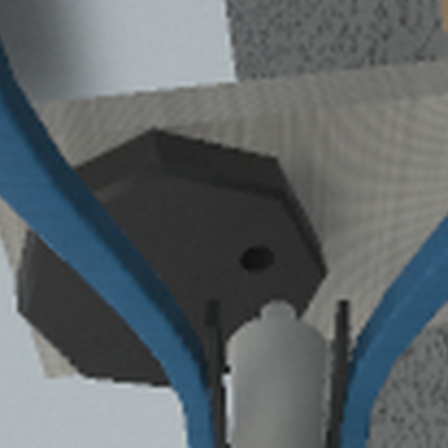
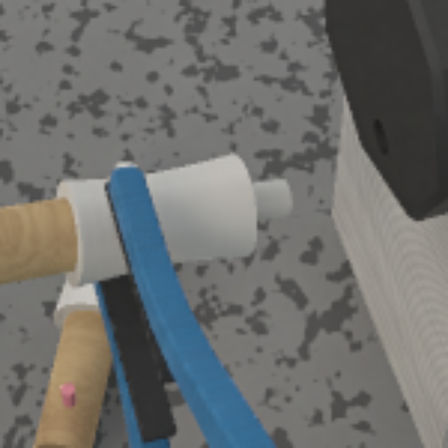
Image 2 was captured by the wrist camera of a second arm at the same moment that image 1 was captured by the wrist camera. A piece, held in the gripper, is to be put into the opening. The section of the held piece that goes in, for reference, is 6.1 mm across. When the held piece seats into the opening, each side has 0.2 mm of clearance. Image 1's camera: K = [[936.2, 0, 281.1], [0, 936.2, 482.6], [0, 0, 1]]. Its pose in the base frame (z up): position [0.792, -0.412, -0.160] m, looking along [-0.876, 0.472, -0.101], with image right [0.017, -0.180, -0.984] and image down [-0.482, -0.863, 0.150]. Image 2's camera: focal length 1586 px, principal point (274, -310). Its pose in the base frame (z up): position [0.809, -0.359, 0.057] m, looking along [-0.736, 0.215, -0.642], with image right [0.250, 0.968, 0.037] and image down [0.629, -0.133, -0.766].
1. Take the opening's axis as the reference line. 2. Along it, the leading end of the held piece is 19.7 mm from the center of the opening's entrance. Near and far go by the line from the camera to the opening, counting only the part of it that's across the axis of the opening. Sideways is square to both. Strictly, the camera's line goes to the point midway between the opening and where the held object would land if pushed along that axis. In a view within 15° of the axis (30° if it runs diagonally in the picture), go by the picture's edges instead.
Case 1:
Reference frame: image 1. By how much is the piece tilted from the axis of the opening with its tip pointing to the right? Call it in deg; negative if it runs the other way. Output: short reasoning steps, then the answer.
Tip at (277, 313)
20 mm back along its center line: (277, 406)
If it were straight, that would be at (300, 405)
The difference has a component of 22.2 px to the left
At about 6.29 px/mm, that's 22.2 / 6.29 = 3.5 mm
Its rear end leans asin(3.5 / 20) = 10° that way, so its tip points to the right
So: 10
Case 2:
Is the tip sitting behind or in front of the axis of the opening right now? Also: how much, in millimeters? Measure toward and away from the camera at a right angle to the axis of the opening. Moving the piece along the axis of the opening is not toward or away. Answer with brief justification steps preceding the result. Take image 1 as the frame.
Image 1: tip at (277, 313), opening at (257, 259)
Image 2: tip at (285, 196), opening at (380, 137)
Let g be the gap along the axis, d the offset away from image 1's camera, and s the offset to the right in image 1
s ≈ 1.3 mm
In image 1 it looks 9.6 mm out along the axis: 0.7 g + 0.71 d = 9.6
In image 2 it looks 18.2 mm out along the axis: 0.96 g + 0.18 d + 0.2 s = 18.2
Solving: g = 19.8 mm, d = -6.0 mm
So: 6.0 mm in front
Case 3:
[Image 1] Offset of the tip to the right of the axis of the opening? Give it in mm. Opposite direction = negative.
1.3
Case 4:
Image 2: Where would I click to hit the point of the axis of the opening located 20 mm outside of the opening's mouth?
(272, 166)
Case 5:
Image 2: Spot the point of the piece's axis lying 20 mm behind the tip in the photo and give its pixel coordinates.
(173, 216)
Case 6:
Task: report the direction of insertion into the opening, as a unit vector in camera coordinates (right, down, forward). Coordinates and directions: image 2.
[0.95, -0.18, 0.27]
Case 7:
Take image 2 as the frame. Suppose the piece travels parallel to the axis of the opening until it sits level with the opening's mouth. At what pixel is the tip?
(393, 166)
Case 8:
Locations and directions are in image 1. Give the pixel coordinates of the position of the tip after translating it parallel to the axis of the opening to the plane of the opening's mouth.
(258, 234)
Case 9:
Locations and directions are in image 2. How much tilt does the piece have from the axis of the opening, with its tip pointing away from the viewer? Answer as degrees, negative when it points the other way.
9
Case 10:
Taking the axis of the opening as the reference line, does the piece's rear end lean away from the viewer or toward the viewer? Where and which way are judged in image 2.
toward
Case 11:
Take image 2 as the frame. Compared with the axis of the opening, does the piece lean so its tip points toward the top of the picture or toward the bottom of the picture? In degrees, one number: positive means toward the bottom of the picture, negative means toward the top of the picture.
5
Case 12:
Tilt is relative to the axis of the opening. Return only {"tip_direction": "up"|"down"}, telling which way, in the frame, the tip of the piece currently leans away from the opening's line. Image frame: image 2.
{"tip_direction": "down"}
